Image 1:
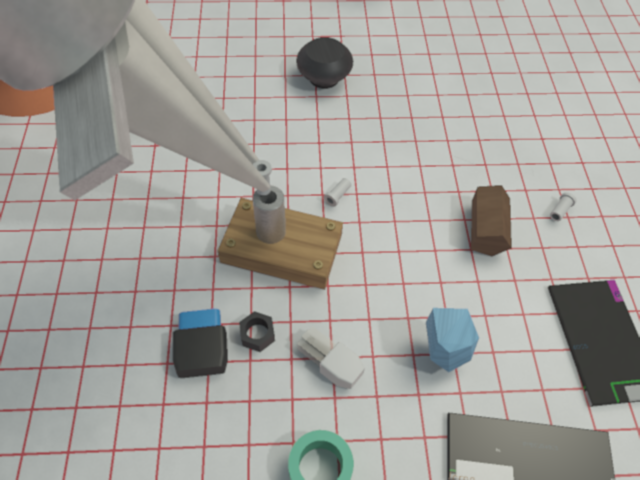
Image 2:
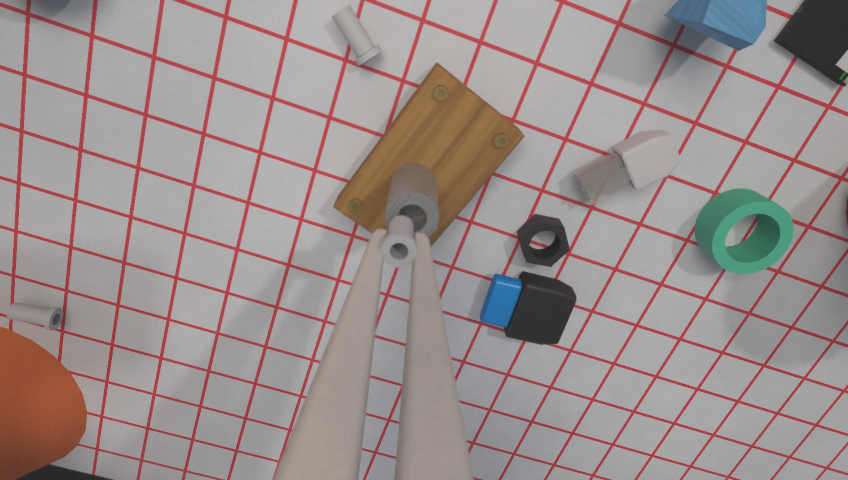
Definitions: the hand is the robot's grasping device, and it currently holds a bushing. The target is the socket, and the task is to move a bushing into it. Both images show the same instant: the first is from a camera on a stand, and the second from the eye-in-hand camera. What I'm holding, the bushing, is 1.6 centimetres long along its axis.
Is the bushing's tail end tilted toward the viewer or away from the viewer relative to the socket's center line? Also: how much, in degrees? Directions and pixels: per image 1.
0°

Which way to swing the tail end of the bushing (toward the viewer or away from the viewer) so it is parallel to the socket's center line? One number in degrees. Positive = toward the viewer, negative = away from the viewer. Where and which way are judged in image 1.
0

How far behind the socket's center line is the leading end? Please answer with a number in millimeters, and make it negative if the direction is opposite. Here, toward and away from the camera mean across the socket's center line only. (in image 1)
2.4

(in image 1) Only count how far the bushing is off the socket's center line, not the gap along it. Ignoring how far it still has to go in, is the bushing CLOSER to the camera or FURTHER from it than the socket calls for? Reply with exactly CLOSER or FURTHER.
FURTHER

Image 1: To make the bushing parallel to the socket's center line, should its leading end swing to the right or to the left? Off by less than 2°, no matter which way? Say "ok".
ok

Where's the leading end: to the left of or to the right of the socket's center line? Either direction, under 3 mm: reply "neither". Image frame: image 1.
neither
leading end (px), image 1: [263, 189]
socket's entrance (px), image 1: [268, 197]
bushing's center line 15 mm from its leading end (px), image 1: [261, 169]
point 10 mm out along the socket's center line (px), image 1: [267, 184]
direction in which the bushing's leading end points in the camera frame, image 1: [-0.03, 0.54, 0.84]
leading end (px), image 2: [401, 226]
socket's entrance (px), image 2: [411, 218]
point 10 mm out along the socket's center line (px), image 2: [411, 232]
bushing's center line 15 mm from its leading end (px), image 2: [399, 249]
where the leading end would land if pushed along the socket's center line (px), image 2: [401, 222]
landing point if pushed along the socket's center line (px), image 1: [263, 193]

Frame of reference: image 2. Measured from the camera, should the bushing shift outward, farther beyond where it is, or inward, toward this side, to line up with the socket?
Inward

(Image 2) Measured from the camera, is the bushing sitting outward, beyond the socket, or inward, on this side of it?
Outward
